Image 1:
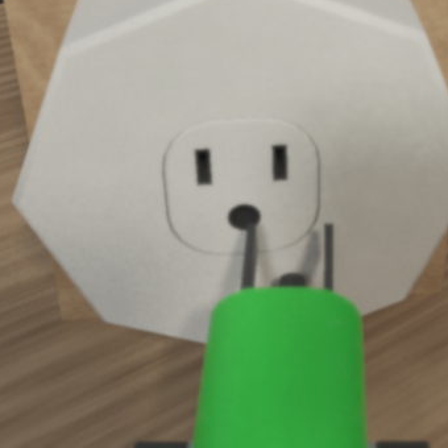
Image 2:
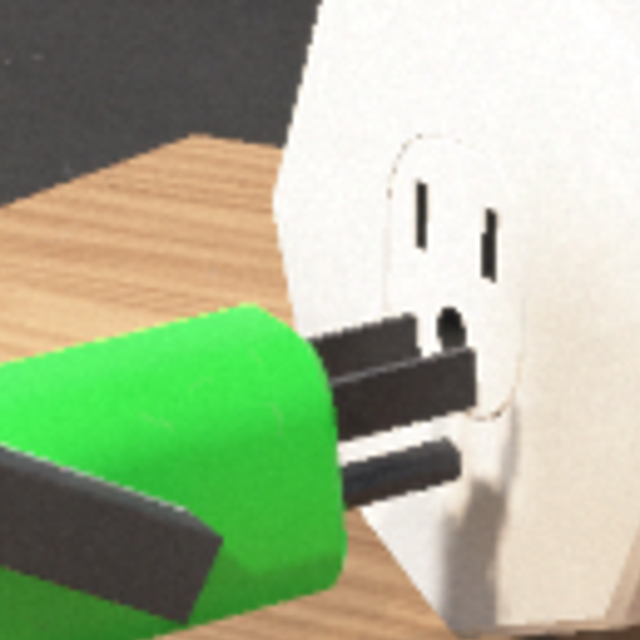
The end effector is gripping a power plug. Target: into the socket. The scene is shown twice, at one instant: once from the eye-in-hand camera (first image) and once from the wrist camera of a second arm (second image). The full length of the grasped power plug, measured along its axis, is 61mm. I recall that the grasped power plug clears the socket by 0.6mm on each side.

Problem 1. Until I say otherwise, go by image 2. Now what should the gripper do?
Swing the power plug's back end 4 degrees up in the image and 8 degrees towards the camera, pivoting on its leading end. Move the power plug 12.8 mm up in the image and 3.5 mm away from the camera. Then guide it straight in.
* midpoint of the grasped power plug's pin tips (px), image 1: (291, 256)
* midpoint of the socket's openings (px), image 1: (243, 189)
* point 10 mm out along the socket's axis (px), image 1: (244, 228)
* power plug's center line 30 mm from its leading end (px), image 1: (283, 418)
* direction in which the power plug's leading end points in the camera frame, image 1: [0.00, -0.56, 0.83]
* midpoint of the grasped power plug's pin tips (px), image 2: (450, 405)
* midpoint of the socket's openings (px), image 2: (453, 278)
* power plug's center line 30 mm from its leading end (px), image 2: (183, 475)
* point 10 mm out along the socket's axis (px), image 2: (372, 291)
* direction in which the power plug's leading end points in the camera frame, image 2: [0.90, -0.27, 0.34]
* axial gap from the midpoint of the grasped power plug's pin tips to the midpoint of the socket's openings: 5.1 mm
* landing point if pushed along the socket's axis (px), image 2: (491, 397)
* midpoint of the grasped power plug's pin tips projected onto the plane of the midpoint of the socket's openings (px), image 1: (289, 236)
